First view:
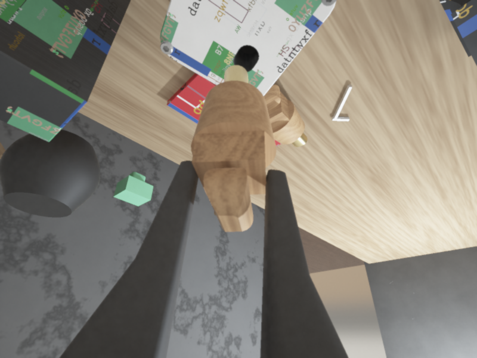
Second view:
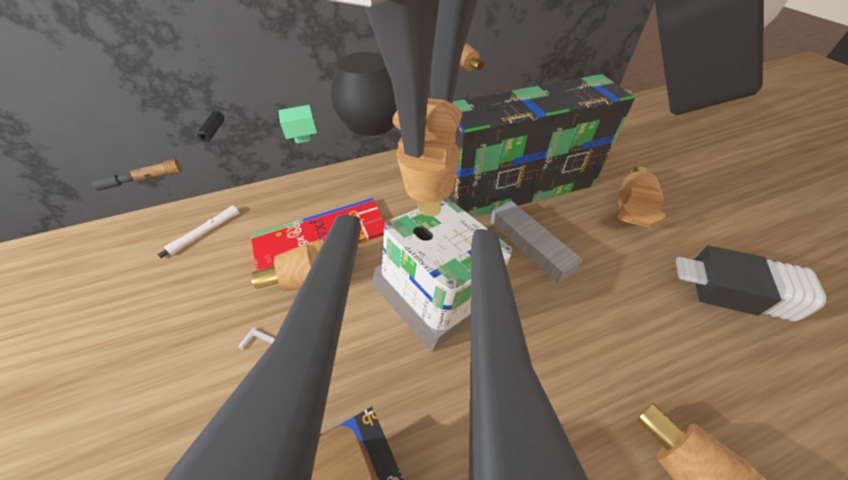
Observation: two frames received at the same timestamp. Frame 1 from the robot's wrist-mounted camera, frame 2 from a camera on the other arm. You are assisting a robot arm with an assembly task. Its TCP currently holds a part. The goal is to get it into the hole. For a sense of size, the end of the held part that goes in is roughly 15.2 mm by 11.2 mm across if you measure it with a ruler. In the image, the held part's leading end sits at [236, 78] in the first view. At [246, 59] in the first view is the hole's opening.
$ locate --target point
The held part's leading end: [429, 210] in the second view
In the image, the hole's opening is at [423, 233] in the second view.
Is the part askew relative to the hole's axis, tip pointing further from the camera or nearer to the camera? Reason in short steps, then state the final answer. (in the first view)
Tip at [236, 78]
50 mm back along its center line: [233, 164]
If it were straight, that would be at [214, 154]
The difference has a component of 6.2 px further from the camera
At about 1.66 px/mm, that's 6.2 / 1.66 = 3.7 mm
Its rear end leans asin(3.7 / 50) = 4° that way, so its tip points nearer to the camera
So: nearer
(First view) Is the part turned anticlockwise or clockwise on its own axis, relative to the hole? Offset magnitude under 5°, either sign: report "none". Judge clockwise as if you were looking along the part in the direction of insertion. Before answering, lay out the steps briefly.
Across its tip, its midline runs from [225, 78] to [247, 77]
Matched to the hole, that would run from [226, 73] to [246, 82]
So it's rolled about 35° anticlockwise
So: anticlockwise
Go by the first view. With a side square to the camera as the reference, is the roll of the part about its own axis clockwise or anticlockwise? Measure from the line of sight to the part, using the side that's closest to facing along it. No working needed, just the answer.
anticlockwise
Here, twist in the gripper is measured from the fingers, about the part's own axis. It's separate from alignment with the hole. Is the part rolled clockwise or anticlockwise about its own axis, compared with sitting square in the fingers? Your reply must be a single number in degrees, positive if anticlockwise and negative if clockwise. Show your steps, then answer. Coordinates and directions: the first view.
Across its tip, its midline runs from [225, 78] to [247, 77]
Square in the fingers, that would run from [225, 77] to [247, 79]
So it's rolled about 10° anticlockwise
So: 10
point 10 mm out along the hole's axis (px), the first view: [243, 69]
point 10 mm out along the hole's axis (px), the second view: [424, 222]
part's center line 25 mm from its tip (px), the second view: [429, 180]
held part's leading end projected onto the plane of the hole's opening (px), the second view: [425, 232]
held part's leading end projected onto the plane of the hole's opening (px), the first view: [243, 56]
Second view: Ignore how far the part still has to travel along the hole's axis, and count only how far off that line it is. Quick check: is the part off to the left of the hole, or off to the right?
It's off to the right.
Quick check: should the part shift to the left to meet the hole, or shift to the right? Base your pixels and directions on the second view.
It should shift to the left.
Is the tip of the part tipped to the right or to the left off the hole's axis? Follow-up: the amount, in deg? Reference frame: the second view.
right, 8°
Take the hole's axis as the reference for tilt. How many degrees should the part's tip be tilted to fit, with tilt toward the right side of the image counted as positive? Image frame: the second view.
-8°
